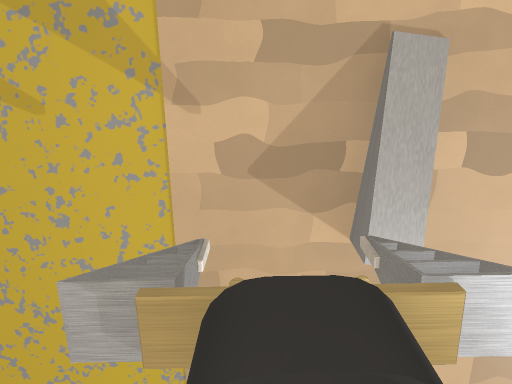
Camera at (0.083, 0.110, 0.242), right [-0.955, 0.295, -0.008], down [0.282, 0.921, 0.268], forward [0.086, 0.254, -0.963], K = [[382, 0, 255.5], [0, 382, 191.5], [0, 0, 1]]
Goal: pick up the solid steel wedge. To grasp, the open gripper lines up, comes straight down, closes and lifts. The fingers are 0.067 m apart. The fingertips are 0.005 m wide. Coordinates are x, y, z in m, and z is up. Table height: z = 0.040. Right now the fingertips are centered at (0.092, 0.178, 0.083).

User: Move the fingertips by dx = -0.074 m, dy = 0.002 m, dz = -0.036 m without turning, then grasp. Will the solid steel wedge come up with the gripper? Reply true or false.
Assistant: true

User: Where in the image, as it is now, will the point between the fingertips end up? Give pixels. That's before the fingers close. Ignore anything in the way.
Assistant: (417, 179)

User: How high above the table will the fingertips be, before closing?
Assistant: 0.008 m

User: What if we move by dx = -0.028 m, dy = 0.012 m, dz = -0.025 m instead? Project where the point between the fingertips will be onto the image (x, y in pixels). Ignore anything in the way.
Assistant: (340, 228)

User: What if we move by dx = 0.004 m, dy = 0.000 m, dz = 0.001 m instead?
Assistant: (275, 245)
